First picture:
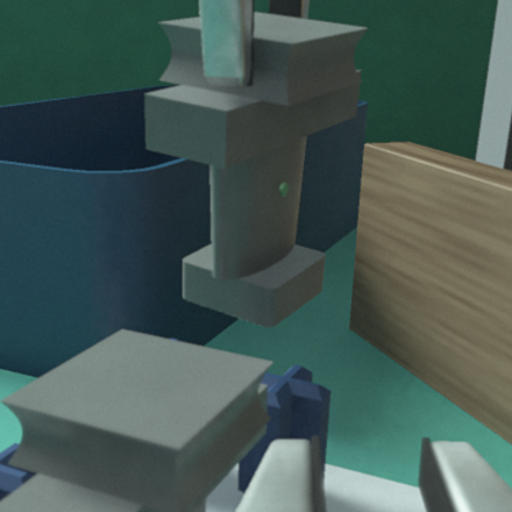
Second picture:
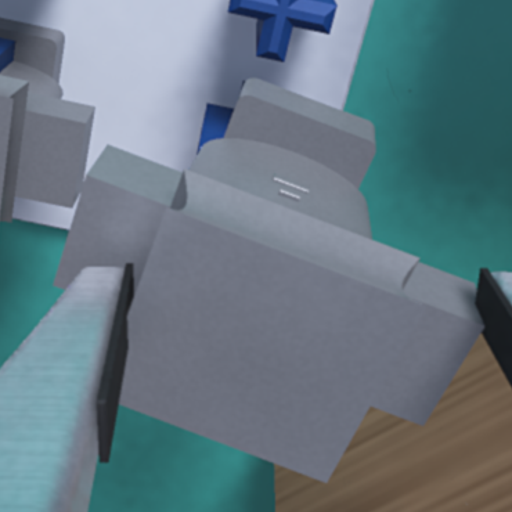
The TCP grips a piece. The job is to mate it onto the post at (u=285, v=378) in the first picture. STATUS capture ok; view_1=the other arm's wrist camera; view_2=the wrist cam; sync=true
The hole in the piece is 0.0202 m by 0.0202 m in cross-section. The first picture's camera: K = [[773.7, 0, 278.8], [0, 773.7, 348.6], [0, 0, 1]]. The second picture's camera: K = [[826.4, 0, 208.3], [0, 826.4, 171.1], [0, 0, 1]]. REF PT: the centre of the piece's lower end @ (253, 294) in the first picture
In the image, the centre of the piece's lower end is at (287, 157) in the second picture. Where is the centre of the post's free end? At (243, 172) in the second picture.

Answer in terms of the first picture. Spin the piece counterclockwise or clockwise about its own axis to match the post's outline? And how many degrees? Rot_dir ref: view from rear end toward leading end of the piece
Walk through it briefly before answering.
Across its leading end, its midline runs from (210, 280) to (299, 309)
Matched to the post, that would run from (207, 283) to (302, 306)
So it's rolled about 7° clockwise
So: 7 deg counterclockwise

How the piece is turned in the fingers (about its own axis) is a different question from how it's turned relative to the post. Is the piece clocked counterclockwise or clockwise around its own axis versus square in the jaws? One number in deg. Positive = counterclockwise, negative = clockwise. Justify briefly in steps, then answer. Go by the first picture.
Across its leading end, its midline runs from (210, 280) to (299, 309)
Square in the fingers, that would run from (203, 286) to (305, 302)
So it's rolled about 18° clockwise
So: -18

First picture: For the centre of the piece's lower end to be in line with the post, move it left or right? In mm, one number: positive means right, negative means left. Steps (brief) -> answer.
Leading end at (253, 294), post at (285, 378)
Gap along the axis ≈ 16.0 mm
Pushed straight on, it lands at (251, 359)
Its miss has a component of 34.6 px left
Scale that way ≈ 4.37 px/mm
Offset = 34.6 / 4.37 = 7.9 mm
So: 7.9

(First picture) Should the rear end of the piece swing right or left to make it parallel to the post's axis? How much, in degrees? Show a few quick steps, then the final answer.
Leading end at (253, 294)
50 mm back along its center line: (265, 62)
If it were straight, that would be at (260, 59)
The difference has a component of 5.2 px right
At about 5.07 px/mm, that's 5.2 / 5.07 = 1.0 mm
Its rear end leans asin(1.0 / 50) = 1° that way, so its leading end points left
So: 1 deg left

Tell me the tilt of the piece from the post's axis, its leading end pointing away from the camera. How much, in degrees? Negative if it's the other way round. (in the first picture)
6

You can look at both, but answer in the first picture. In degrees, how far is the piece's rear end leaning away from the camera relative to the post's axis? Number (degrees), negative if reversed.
-6

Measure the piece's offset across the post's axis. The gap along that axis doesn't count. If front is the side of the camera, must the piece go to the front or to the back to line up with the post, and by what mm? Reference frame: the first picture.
To the front, 9.7 mm.

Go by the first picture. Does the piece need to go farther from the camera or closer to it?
Closer to the camera, by 9.7 mm.
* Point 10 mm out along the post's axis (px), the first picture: (287, 337)
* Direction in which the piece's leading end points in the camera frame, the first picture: [-0.06, 0.86, 0.50]
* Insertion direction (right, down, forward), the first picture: [-0.04, 0.92, 0.40]
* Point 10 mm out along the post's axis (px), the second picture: (242, 193)
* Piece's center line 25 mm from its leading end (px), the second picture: (275, 224)
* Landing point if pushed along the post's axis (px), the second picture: (285, 127)
